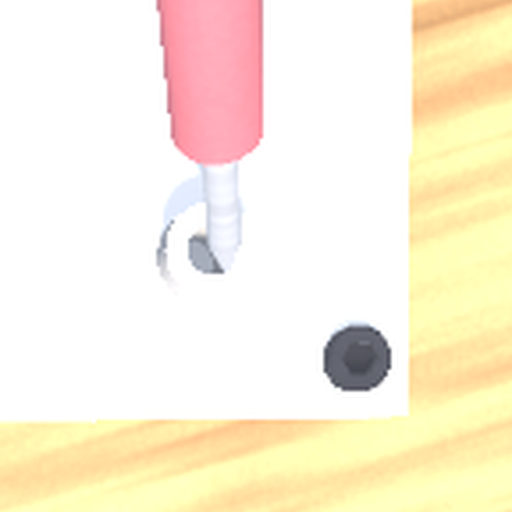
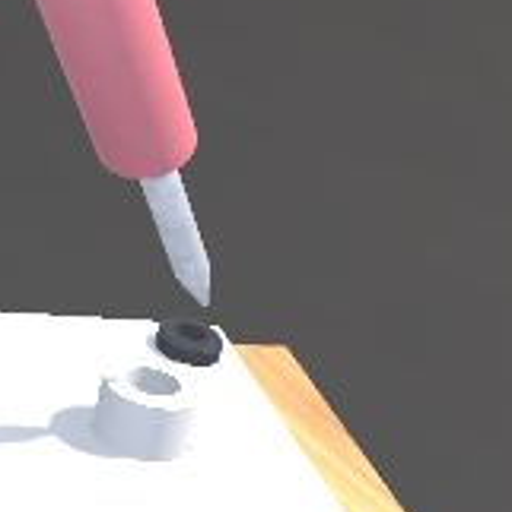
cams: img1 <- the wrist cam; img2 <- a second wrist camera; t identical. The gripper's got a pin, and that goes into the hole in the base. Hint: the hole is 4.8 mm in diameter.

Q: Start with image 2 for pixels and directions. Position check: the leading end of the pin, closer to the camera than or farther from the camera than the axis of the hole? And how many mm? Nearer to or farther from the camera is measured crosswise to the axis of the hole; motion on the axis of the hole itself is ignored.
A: Farther, 1.1 mm
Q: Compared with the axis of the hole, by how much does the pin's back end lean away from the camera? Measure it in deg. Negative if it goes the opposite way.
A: -26.1
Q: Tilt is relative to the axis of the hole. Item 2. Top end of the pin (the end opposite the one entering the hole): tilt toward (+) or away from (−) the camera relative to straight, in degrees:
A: 26.1°
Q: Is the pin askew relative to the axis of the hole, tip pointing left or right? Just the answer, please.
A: Right
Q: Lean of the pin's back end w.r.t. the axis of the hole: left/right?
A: Left
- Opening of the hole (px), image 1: (212, 249)
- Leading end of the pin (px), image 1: (227, 272)
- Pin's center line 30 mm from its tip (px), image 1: (210, 22)
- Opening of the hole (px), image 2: (153, 381)
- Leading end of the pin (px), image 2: (205, 304)
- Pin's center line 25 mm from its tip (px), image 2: (123, 77)
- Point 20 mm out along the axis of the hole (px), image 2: (199, 174)
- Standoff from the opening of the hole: 8.2 mm
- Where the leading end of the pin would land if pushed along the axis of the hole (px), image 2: (186, 384)
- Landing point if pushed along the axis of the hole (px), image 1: (209, 282)
